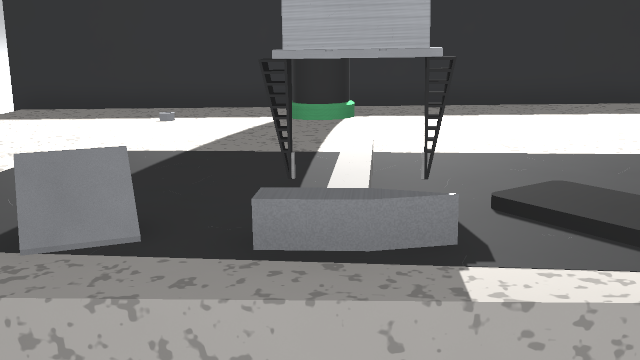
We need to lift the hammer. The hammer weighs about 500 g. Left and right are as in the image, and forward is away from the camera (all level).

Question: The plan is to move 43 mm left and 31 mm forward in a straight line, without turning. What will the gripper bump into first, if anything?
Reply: The hammer
